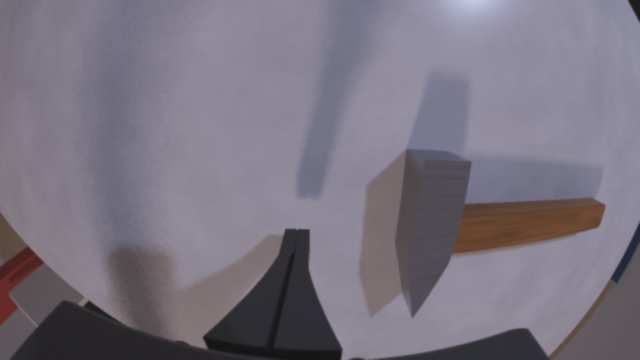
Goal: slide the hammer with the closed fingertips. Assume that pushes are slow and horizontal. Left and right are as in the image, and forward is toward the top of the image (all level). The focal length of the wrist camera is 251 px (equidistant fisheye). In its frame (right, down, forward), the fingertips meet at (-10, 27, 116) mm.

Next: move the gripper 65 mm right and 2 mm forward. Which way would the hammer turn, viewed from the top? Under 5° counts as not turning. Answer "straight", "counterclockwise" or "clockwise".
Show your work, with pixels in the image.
The push goes from (297, 237) to (429, 230).
In the image, it goes mostly right.
The center of mass is at (444, 226).
The push's line passes through the center of mass.
Pushing right, through the center of mass, slides it with almost no turn.
Answer: straight
